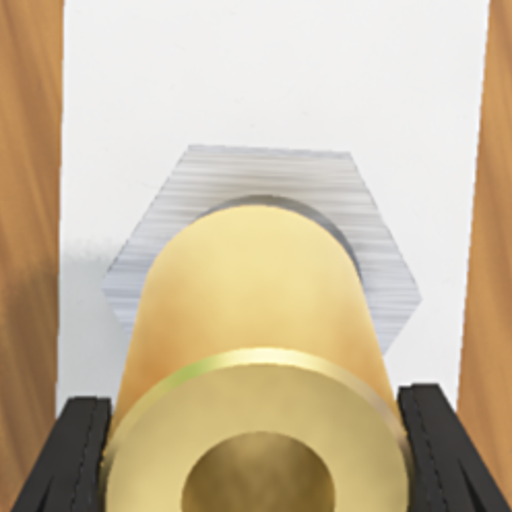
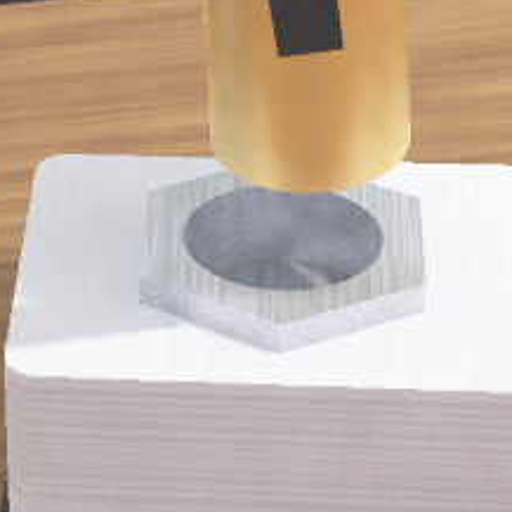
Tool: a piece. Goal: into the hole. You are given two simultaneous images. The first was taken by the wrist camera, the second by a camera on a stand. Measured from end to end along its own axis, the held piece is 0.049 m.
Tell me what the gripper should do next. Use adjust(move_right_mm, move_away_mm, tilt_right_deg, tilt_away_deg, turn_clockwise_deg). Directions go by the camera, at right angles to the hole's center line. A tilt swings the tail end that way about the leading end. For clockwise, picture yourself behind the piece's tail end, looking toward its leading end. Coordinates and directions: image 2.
adjust(-4.9, -1.3, 3, 3, 0)
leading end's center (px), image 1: x=252, y=313
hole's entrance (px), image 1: x=262, y=292
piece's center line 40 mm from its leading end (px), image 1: x=257, y=454
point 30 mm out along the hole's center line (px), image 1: x=257, y=365
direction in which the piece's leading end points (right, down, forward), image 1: [-0.07, -0.18, 0.98]
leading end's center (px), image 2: x=309, y=137
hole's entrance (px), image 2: x=282, y=235
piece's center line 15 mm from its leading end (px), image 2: x=307, y=70
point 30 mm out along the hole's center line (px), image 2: x=284, y=99
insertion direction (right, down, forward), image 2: [0.03, 0.91, 0.41]
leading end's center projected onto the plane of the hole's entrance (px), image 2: x=308, y=233
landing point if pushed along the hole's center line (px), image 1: x=256, y=267
